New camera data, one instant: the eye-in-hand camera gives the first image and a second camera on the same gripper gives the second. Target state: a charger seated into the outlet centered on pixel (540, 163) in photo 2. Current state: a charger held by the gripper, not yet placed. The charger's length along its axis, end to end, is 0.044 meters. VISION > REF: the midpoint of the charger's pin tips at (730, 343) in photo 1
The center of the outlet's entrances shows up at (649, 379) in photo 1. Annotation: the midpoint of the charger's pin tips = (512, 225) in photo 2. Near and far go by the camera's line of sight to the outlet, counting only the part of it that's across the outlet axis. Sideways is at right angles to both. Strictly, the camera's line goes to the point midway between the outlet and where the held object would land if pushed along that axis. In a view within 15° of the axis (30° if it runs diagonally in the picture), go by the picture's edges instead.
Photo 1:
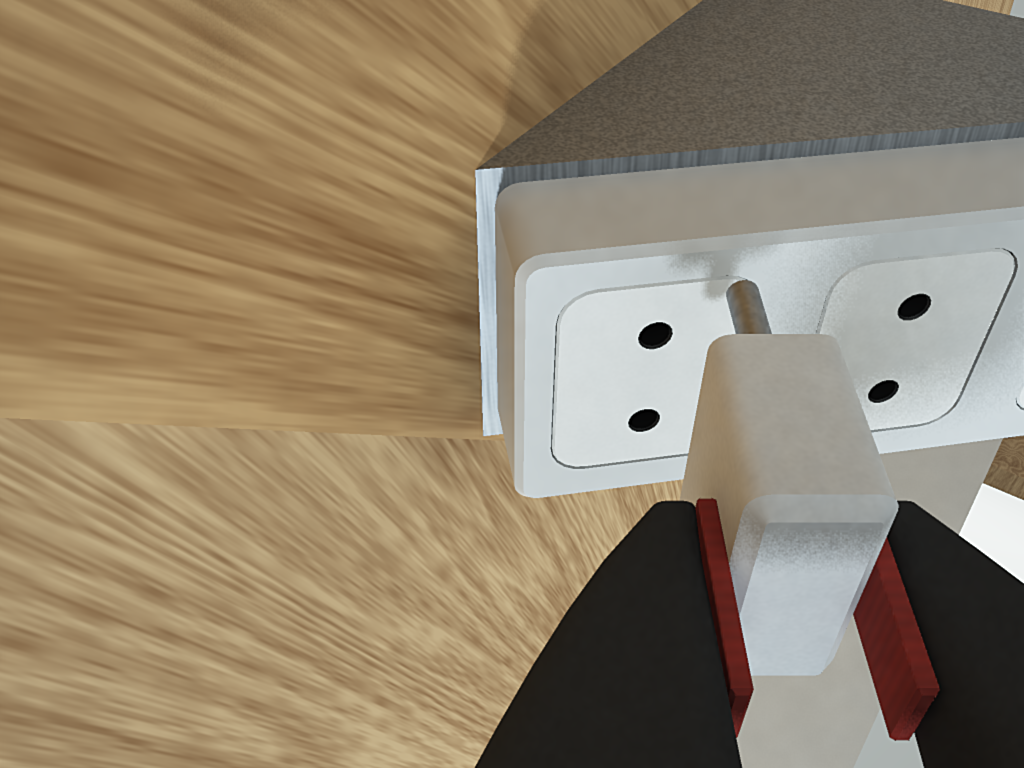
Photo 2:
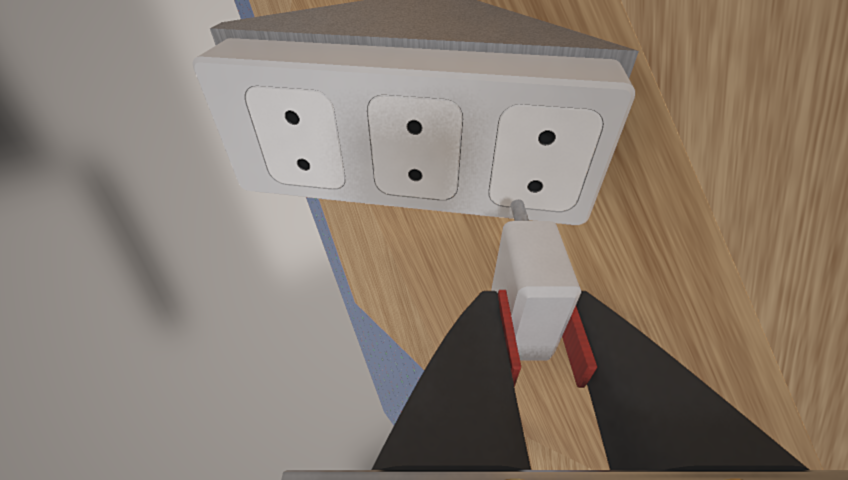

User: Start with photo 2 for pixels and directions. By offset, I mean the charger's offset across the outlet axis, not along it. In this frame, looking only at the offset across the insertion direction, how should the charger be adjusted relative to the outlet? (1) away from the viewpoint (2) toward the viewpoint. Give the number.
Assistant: 2
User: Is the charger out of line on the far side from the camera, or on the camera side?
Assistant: On the far side from the camera, 16.1 mm.
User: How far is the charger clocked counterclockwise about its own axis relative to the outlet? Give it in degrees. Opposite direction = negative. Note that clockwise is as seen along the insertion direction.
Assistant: 0.0
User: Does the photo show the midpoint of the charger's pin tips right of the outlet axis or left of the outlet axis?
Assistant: Left
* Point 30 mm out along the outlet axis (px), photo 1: (705, 523)
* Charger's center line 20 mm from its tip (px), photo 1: (756, 446)
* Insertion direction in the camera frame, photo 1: [-0.16, -0.68, 0.72]
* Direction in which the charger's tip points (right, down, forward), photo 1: [0.00, -0.69, 0.72]
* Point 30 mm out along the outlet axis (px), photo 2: (545, 219)
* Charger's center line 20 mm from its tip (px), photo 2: (522, 267)
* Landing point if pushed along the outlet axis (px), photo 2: (512, 203)
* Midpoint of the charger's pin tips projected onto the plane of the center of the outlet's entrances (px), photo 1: (703, 289)
